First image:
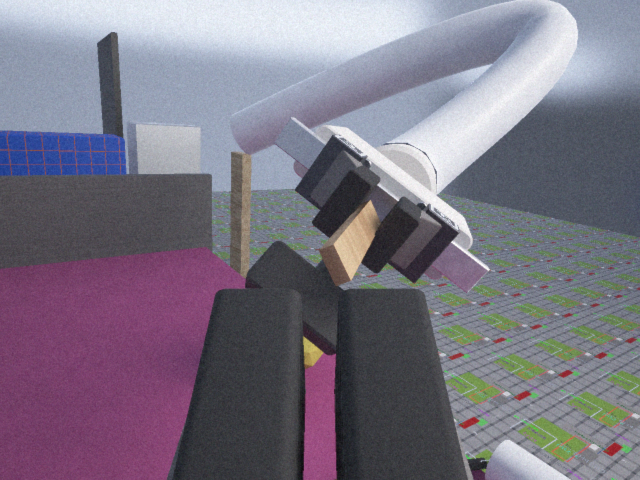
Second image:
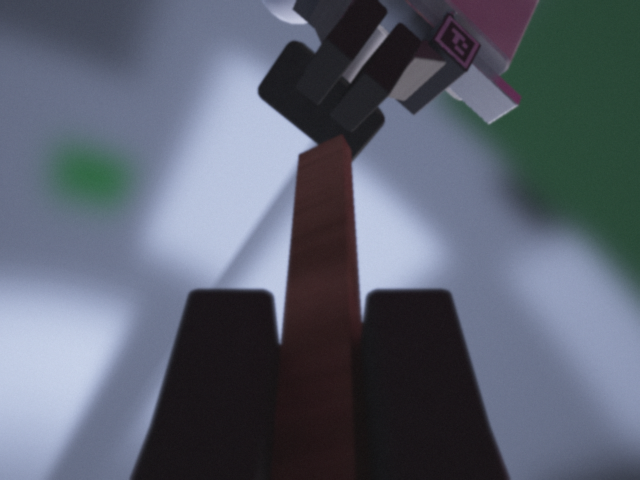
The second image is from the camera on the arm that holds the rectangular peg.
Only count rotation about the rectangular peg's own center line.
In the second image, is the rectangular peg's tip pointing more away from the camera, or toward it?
away
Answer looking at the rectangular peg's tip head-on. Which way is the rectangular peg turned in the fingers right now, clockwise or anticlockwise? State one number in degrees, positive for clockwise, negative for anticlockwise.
28
